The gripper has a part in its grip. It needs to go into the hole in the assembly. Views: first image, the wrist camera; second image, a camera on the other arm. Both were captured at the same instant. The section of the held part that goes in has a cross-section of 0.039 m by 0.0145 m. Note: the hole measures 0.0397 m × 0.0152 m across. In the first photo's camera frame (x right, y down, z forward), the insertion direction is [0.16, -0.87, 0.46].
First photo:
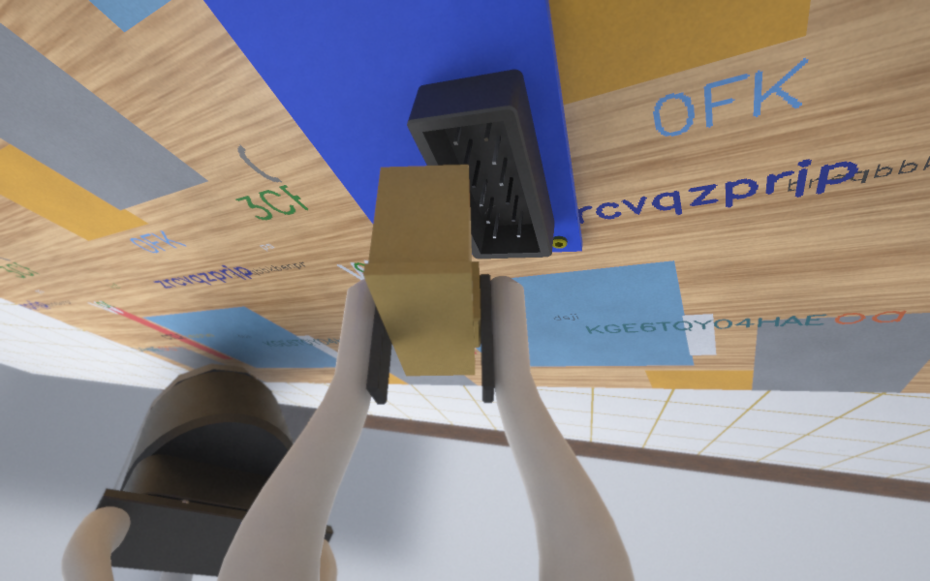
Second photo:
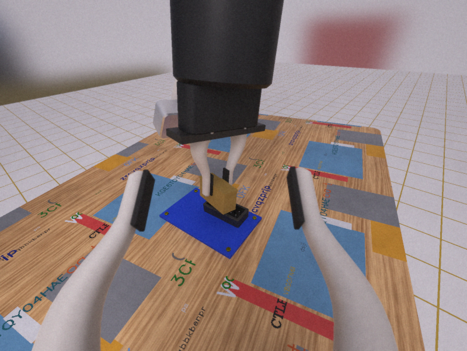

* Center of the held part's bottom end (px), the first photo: (435, 237)
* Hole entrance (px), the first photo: (489, 200)
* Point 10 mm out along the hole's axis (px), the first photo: (483, 239)
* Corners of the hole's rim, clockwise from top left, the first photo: (422, 131), (503, 120), (540, 252), (480, 254)
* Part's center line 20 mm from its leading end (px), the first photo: (431, 326)
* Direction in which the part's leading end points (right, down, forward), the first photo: [0.00, -0.86, 0.51]
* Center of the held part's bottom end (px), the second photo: (216, 202)
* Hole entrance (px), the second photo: (225, 206)
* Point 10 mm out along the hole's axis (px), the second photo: (224, 198)
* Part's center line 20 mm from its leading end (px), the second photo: (217, 184)
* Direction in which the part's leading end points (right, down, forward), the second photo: [-0.08, 0.89, 0.45]
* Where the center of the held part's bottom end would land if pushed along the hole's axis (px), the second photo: (217, 210)
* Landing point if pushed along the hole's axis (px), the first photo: (445, 195)
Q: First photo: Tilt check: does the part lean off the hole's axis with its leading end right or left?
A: Left
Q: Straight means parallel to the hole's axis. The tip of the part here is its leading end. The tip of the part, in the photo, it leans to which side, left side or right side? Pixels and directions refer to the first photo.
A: left
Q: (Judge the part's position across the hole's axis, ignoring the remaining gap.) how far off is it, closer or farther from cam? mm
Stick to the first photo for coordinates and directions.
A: farther, 1 mm
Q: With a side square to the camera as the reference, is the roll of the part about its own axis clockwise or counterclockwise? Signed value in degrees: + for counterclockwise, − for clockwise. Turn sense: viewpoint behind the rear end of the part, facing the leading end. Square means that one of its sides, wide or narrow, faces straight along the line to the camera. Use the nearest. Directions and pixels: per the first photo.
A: 7
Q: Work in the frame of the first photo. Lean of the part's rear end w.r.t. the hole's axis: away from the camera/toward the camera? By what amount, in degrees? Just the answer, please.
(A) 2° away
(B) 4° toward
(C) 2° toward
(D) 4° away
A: B
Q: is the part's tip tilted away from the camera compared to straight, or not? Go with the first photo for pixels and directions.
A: yes
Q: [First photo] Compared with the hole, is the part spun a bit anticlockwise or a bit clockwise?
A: clockwise
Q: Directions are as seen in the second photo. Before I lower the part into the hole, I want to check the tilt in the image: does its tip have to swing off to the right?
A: Yes
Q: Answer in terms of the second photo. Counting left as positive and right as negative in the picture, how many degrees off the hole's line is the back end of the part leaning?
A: -7°
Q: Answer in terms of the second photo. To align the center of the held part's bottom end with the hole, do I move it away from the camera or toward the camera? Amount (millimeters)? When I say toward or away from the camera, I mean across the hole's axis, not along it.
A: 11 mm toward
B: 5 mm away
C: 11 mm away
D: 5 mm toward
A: B
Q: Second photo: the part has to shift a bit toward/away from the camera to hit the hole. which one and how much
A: away, 5 mm
